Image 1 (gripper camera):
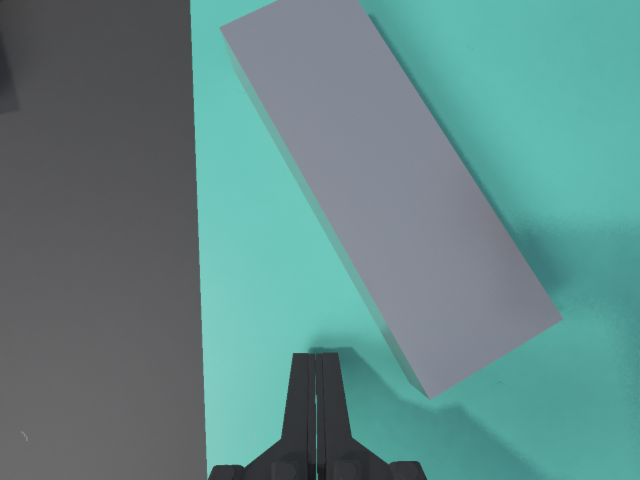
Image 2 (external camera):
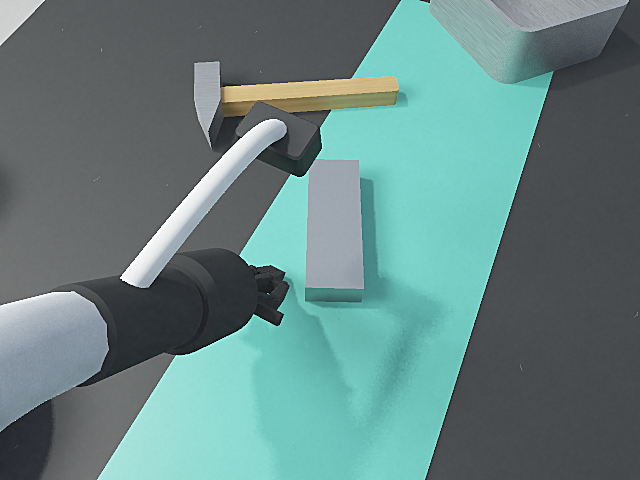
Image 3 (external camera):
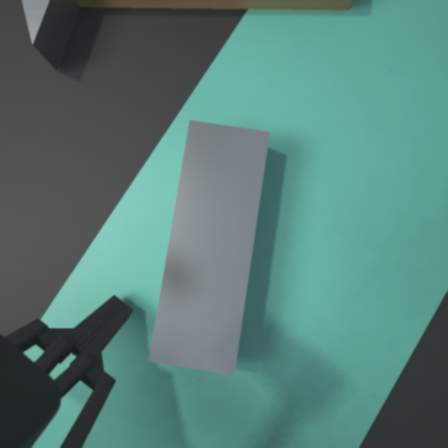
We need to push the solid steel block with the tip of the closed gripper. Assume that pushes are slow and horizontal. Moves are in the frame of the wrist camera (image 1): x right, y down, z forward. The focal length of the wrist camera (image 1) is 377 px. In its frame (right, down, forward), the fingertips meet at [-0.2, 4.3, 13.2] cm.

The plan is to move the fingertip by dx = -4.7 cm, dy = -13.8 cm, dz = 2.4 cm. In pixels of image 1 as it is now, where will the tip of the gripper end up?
[201, 10]

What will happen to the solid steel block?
It slides along with almost no turn.

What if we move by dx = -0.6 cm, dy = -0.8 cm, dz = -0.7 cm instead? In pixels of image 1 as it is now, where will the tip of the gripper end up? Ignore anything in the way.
[297, 346]

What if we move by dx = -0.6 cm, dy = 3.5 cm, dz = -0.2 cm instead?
[298, 466]
